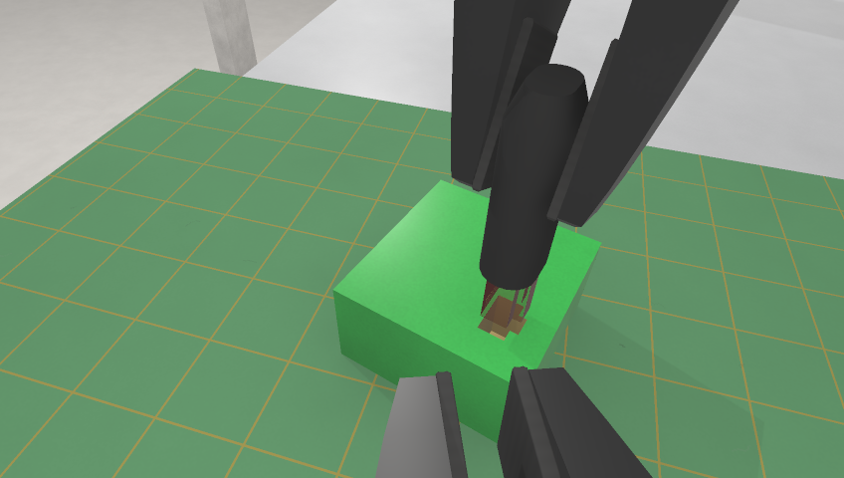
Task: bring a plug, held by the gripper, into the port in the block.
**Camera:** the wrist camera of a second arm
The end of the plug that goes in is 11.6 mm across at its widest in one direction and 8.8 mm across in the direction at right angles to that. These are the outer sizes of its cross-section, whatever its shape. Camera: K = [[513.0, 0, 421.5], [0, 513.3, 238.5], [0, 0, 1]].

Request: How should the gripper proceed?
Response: It's lined up and straight, so guide it straight in.
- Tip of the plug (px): x=503, y=305
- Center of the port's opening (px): x=501, y=316
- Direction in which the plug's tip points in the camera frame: [-0.03, 0.72, 0.69]
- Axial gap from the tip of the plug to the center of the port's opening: 4.2 mm
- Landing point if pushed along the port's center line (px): x=501, y=316
